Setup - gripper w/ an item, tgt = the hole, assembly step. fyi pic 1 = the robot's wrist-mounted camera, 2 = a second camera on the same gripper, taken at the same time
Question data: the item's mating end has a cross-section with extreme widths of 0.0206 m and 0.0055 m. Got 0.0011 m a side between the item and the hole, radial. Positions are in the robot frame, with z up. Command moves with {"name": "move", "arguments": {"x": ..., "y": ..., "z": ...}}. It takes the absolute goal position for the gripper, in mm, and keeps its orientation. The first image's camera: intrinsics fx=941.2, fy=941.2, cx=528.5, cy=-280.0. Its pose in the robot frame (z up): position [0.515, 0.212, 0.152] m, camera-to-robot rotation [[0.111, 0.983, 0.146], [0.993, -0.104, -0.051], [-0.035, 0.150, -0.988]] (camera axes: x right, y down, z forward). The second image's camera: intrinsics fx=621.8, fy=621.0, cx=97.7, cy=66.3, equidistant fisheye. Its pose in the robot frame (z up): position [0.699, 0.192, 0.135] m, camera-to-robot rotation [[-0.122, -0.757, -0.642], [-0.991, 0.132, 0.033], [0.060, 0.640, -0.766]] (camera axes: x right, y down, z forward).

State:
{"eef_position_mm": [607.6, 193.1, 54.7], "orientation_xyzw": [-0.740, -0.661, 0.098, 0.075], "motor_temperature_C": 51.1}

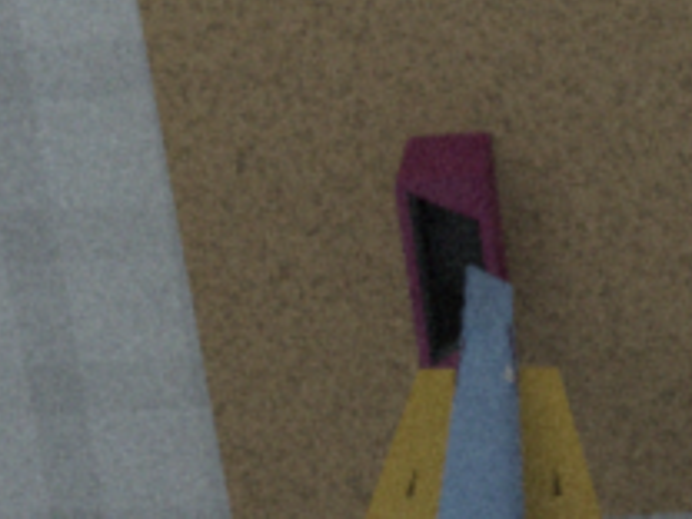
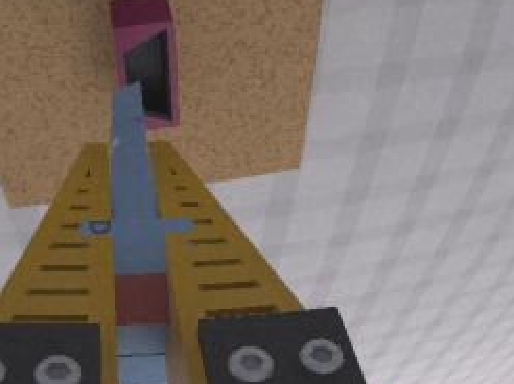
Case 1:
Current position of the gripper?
[607.6, 193.1, 54.7]
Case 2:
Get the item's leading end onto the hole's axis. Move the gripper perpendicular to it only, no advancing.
{"name": "move", "arguments": {"x": 607.6, "y": 187.0, "z": 54.7}}
